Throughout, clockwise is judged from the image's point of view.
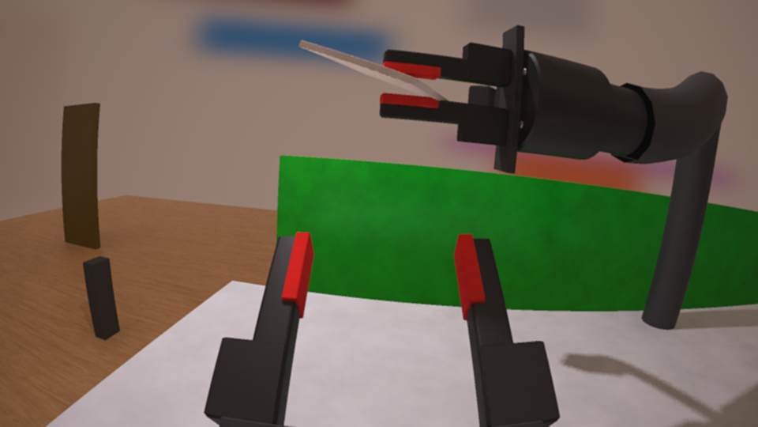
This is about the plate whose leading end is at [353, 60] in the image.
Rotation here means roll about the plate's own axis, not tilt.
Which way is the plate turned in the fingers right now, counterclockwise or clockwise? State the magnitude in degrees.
18 degrees clockwise
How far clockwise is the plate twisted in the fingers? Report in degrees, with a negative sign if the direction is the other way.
18
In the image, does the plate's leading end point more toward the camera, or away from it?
toward
